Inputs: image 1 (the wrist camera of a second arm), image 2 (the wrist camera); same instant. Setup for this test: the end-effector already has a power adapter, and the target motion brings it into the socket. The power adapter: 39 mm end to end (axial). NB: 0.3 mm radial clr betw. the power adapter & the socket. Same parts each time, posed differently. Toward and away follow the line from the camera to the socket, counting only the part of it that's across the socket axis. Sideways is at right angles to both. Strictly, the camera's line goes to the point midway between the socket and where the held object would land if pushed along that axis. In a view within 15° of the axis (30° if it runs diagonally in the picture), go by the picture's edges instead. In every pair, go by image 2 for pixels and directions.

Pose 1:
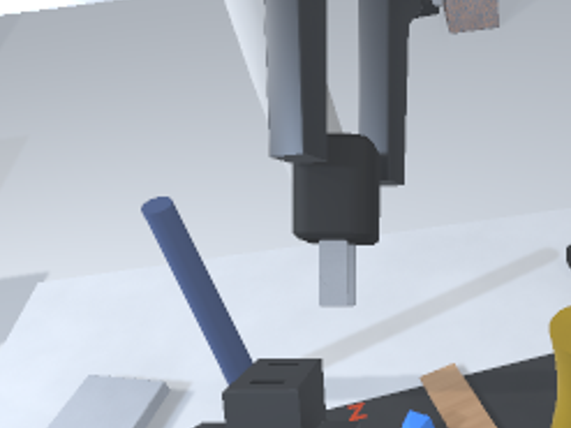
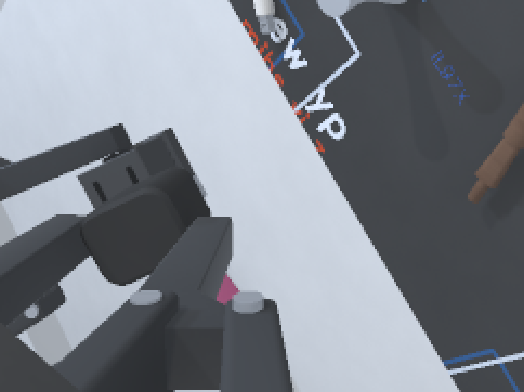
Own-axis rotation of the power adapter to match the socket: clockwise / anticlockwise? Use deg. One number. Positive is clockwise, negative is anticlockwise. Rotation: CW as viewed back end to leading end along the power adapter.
0
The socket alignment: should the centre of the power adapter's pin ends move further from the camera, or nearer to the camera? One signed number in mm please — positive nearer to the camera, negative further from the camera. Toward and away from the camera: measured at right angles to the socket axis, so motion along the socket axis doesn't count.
-22.3
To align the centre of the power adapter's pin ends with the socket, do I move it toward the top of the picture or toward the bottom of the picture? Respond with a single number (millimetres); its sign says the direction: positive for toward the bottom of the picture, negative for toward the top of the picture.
-12.0

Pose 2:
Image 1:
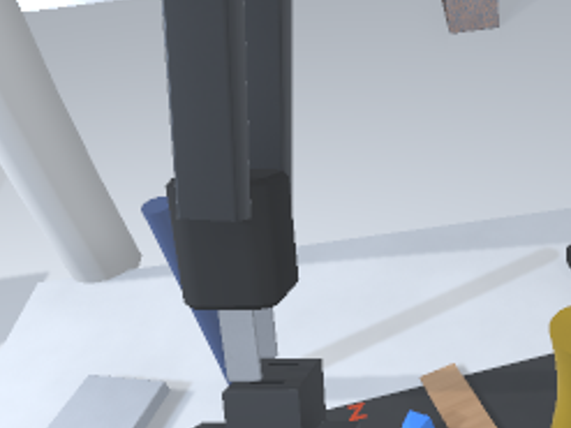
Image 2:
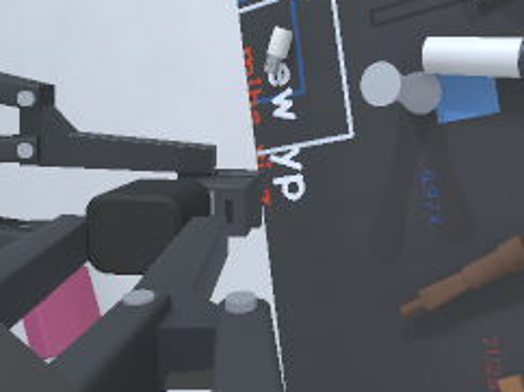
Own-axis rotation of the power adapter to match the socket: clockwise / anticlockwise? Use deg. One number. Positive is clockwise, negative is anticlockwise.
1
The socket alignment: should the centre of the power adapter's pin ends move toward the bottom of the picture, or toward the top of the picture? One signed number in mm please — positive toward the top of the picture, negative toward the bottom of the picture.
-3.2
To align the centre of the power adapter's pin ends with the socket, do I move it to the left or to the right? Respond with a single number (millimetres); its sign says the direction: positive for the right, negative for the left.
4.1
